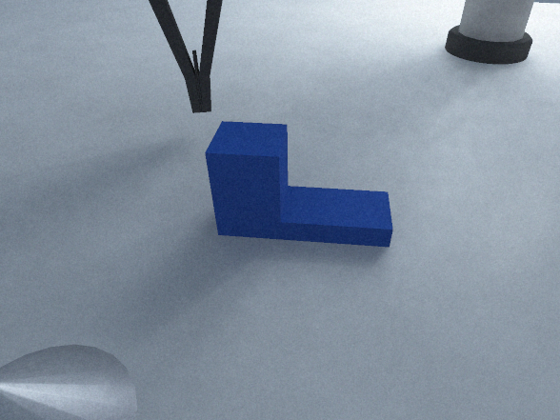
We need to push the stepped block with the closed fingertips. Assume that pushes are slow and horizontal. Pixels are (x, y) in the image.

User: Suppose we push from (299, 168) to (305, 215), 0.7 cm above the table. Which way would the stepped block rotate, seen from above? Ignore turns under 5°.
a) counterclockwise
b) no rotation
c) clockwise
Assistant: c
